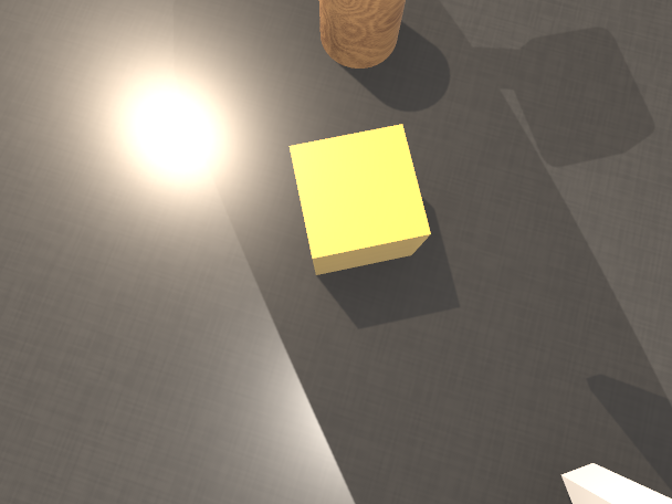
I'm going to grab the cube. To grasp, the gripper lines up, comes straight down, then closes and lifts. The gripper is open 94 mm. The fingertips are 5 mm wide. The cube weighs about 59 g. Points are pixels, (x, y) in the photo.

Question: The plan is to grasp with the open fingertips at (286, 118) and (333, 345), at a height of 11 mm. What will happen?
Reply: It's held firmly, and lifts cleanly.
